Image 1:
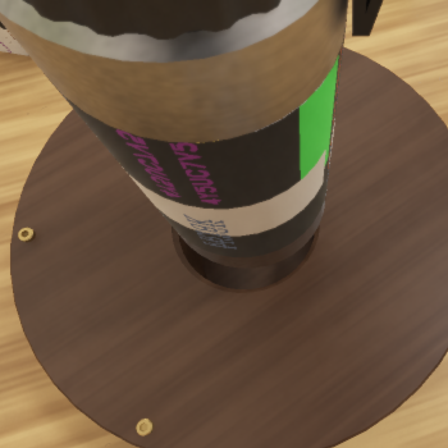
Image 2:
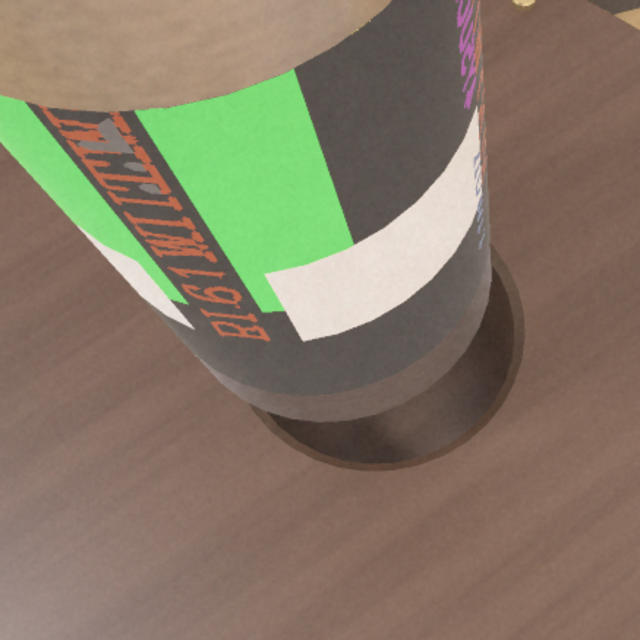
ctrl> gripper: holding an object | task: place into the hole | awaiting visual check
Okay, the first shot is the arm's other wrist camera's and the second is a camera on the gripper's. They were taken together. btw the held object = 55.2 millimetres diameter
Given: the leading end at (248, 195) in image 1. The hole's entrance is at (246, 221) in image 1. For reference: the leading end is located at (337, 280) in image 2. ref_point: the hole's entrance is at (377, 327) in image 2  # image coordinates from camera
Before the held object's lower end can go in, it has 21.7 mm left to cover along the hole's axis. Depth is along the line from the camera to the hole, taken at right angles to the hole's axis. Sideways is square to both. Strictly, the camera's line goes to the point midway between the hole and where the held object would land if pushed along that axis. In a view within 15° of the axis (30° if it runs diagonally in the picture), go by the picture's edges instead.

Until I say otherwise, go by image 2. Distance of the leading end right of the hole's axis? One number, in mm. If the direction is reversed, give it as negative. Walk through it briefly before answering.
Leading end at (337, 280), hole at (377, 327)
Gap along the axis ≈ 21.7 mm
Pushed straight in, it lands at (350, 327)
Its miss has a component of 25.9 px left
Scale that way ≈ 4.89 px/mm
Offset = 25.9 / 4.89 = 5.3 mm
Answer: -5.3
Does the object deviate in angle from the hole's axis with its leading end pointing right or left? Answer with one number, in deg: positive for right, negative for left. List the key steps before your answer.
Leading end at (337, 280)
50 mm back along its center line: (254, 76)
If it were straight, that would be at (286, 96)
The difference has a component of 27.1 px left
At about 8.38 px/mm, that's 27.1 / 8.38 = 3.2 mm
Its rear end leans asin(3.2 / 50) = 4° that way, so its leading end points right
Answer: 4
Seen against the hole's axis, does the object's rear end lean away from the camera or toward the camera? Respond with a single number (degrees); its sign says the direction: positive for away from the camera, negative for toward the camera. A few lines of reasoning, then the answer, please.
If it were straight, the object would be seen about 26° from end-on
It's seen about 31° from end-on
Its rear end leans 31 - 26 = 5° away from the camera, so its leading end points toward the camera
Answer: 5
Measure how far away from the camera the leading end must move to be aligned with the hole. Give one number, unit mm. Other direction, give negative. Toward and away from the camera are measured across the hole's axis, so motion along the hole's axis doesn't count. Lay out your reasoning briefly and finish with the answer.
Image 2: leading end at (337, 280), hole at (377, 327)
Image 1: leading end at (248, 195), hole at (246, 221)
Let g be the gap along the axis, d the offset away from image 2's camera, and s the offset to the right in image 2
s ≈ -5.3 mm
In image 2 it looks 9.5 mm out along the axis: 0.39 g + 0.92 d + 0.04 s = 9.5
In image 1 it looks 7.9 mm out along the axis: 0.47 g - 0.86 d + 0.2 s = 7.9
Solving: g = 21.6 mm, d = 1.4 mm
Answer: -1.4
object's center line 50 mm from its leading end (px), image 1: (221, 102)
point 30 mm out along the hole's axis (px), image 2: (364, 259)
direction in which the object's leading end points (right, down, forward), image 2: [0.06, 0.29, 0.95]
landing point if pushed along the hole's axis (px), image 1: (259, 222)
